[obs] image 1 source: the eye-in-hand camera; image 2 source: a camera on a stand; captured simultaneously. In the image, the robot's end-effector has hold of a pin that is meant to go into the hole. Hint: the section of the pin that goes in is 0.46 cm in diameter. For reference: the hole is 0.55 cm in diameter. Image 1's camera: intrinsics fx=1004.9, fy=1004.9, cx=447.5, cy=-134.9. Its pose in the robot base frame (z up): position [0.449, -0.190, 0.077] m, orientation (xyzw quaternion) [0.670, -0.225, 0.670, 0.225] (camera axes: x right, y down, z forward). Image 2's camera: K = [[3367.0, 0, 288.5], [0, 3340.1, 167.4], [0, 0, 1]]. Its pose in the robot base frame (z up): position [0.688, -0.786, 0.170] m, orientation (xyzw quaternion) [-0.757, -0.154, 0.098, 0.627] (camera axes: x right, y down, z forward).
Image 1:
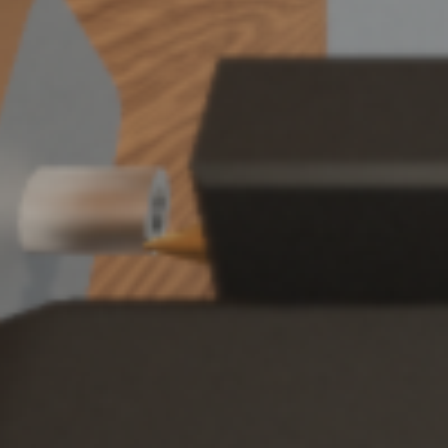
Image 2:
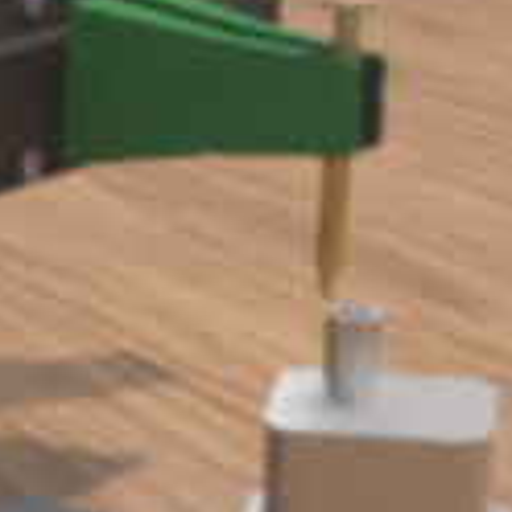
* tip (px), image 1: (143, 245)
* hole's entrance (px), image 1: (158, 211)
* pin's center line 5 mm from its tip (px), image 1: (189, 243)
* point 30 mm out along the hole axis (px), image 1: (420, 211)
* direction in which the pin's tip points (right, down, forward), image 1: [-1.00, 0.06, 0.04]
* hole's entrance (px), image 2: (354, 312)
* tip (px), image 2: (325, 303)
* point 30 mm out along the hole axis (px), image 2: (363, 129)
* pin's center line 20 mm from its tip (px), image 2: (335, 182)
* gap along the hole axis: 0.2 mm
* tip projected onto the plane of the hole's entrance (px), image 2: (325, 304)
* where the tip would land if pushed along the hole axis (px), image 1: (141, 245)
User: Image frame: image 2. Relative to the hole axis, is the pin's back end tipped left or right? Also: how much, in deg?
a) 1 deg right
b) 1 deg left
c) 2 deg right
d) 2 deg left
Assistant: c
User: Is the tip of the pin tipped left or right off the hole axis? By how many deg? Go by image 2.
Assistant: 2 deg left
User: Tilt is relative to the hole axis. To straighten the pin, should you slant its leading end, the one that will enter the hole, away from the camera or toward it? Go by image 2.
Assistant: away
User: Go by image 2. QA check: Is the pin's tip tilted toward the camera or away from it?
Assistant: The tip is tilted 4° toward the camera.
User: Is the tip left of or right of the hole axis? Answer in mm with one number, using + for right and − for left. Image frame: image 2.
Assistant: -4.7
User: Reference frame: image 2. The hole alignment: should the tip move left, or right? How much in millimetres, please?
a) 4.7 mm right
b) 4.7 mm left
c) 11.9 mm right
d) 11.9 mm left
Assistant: a
